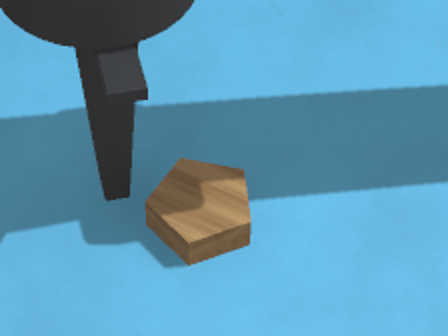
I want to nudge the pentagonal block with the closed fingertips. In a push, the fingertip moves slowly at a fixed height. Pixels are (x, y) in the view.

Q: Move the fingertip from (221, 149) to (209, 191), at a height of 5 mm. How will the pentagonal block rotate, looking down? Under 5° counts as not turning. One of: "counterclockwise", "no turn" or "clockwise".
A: no turn

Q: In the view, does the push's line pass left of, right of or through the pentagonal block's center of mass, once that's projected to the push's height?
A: Through it

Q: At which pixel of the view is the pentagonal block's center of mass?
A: (201, 209)

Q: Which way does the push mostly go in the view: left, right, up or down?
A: down
